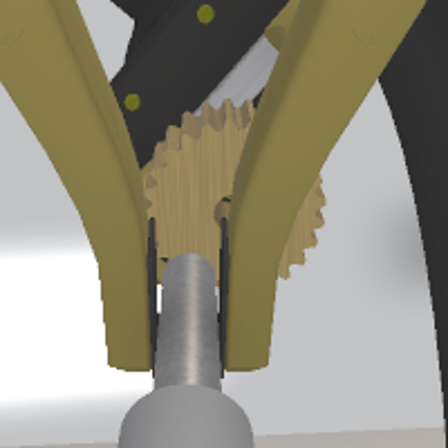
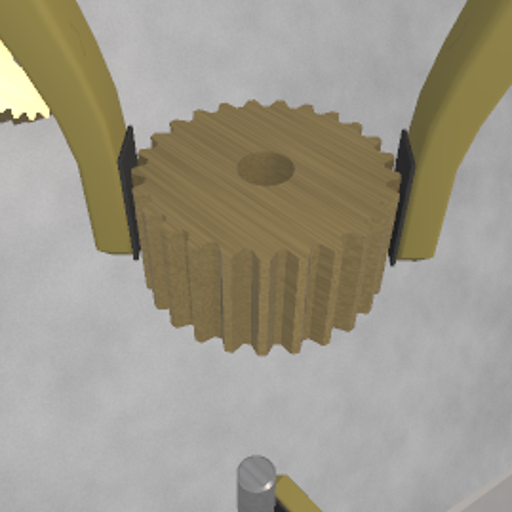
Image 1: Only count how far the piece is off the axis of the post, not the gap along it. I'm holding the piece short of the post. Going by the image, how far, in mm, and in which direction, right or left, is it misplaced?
8.6 mm, right
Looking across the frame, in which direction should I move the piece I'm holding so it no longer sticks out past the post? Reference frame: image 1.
To the left.
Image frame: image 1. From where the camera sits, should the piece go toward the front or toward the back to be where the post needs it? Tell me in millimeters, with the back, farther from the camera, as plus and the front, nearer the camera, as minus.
-8.3 mm
